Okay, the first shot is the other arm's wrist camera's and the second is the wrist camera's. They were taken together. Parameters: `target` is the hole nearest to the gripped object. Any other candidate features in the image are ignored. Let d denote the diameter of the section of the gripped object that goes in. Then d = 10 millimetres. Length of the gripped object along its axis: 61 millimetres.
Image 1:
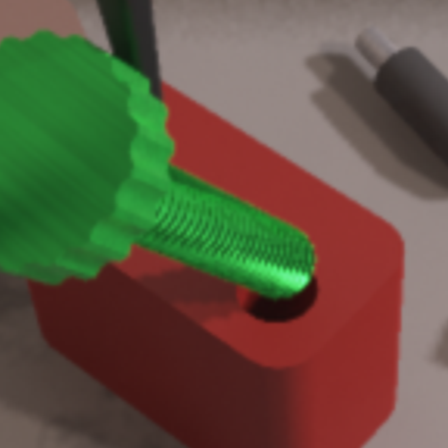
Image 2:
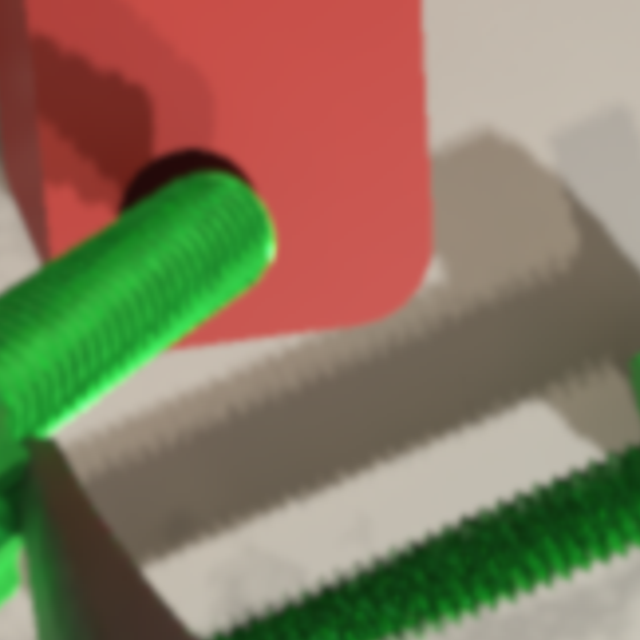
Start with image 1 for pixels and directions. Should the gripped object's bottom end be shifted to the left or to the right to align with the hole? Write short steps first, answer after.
Leading end at (283,262), hole at (277,289)
Gap along the axis ≈ 4.9 mm
Pushed straight in, it lands at (284,283)
Its miss has a component of 7.0 px to the right
Scale that way ≈ 7.33 px/mm
Offset = 7.0 / 7.33 = 1.0 mm
Final answer: Left
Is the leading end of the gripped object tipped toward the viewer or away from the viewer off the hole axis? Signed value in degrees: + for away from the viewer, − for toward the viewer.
25
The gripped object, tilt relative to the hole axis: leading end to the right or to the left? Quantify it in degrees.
Right, 23 deg
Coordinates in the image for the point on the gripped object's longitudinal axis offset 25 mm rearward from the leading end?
(198,224)
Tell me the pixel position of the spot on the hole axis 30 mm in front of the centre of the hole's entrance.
(269,142)
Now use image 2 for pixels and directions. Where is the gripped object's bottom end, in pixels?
(216,233)
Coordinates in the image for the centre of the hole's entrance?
(188,217)
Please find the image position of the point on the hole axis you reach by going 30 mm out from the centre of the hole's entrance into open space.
(264,333)
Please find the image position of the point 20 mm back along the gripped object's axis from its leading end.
(102,309)
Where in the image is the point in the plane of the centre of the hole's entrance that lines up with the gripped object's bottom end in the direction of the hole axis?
(204,216)
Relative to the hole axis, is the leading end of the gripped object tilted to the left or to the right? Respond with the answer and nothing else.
Right
